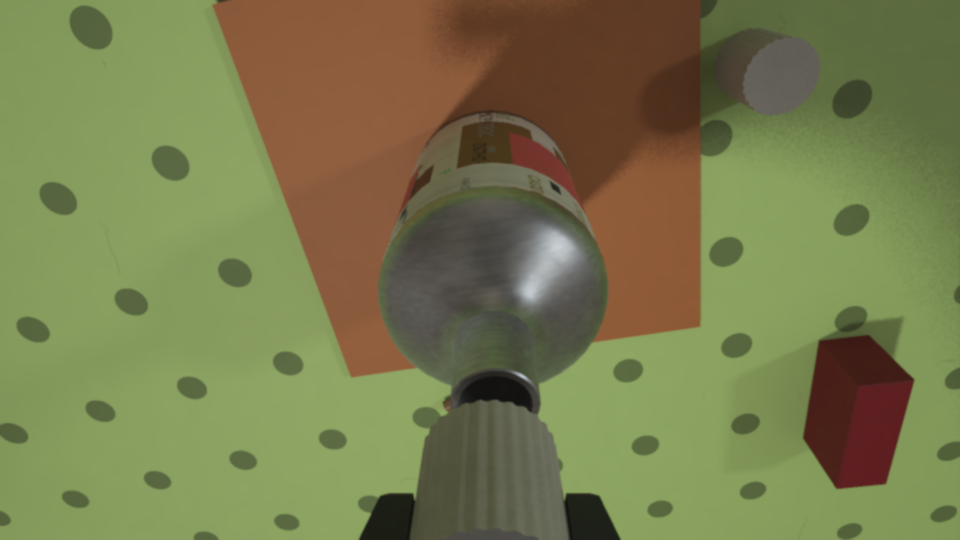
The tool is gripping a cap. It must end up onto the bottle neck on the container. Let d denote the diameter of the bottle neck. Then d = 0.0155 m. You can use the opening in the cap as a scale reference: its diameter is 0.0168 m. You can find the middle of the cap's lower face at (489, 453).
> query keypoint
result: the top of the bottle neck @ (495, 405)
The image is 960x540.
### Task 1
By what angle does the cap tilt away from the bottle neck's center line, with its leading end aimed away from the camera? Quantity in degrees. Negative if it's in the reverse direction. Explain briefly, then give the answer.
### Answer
Leading end at (489, 453)
10 mm back along its center line: (489, 505)
If it were straight, that would be at (490, 508)
The difference has a component of 3.0 px nearer to the camera
At about 4.92 px/mm, that's 3.0 / 4.92 = 0.6 mm
Its back end leans asin(0.6 / 10) = 3° that way, so its leading end points further from the camera
So: 3
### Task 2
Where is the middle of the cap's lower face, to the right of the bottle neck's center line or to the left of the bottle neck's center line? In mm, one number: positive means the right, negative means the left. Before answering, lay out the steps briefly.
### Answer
Leading end at (489, 453), bottle neck at (495, 405)
Gap along the axis ≈ 10.9 mm
Pushed straight on, it lands at (489, 404)
Its miss has a component of 6.2 px to the left
Scale that way ≈ 5.88 px/mm
Offset = 6.2 / 5.88 = 1.1 mm
So: -1.1
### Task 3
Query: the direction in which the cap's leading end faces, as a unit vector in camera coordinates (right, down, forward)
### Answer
[0.00, -0.42, 0.91]
